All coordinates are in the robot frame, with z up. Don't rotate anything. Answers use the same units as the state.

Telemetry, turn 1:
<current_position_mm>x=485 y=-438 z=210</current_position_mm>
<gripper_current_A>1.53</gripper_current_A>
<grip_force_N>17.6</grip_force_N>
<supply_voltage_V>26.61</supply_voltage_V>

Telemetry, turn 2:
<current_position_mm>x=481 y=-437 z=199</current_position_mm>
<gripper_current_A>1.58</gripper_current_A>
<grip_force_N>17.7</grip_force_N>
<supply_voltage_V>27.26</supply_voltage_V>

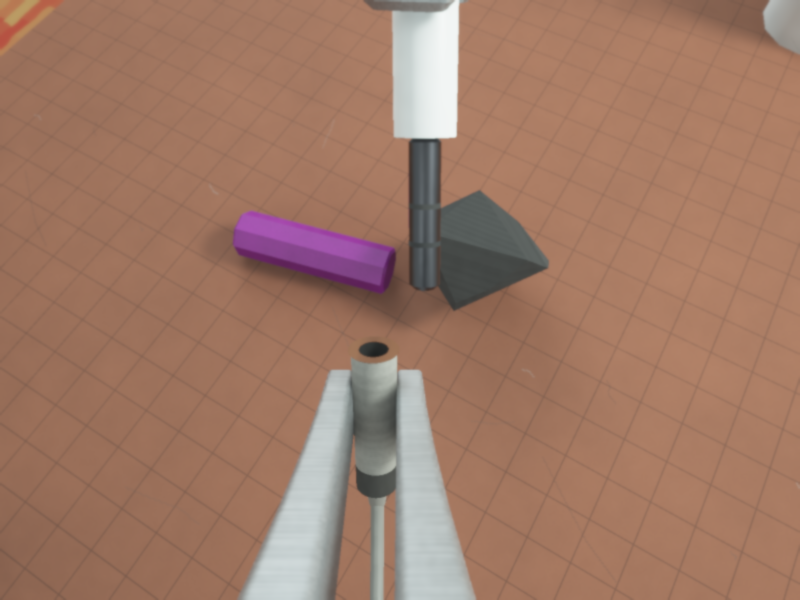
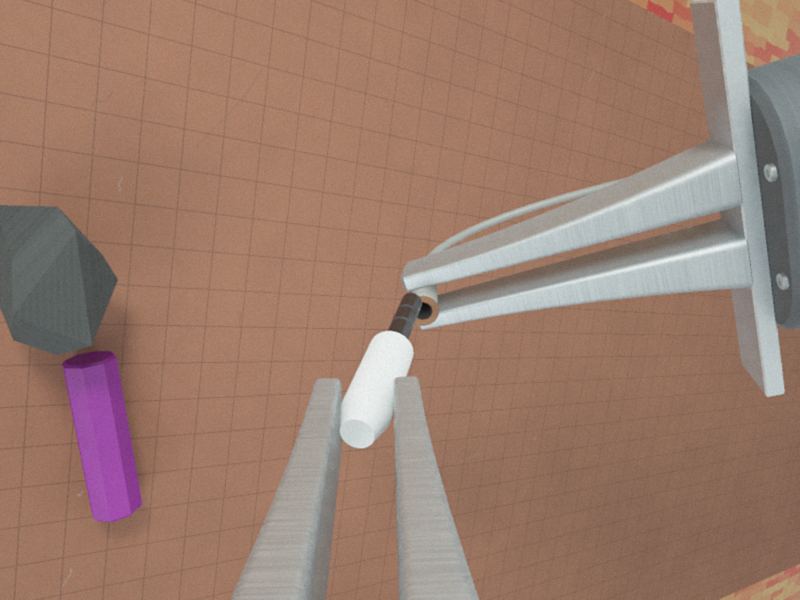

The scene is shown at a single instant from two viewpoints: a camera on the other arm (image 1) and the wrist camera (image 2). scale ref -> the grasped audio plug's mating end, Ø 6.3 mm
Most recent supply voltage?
27.26 V

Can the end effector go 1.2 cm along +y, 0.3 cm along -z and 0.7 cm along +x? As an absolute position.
x=488 y=-425 z=196

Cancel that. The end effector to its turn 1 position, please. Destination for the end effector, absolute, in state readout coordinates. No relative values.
x=485 y=-438 z=210
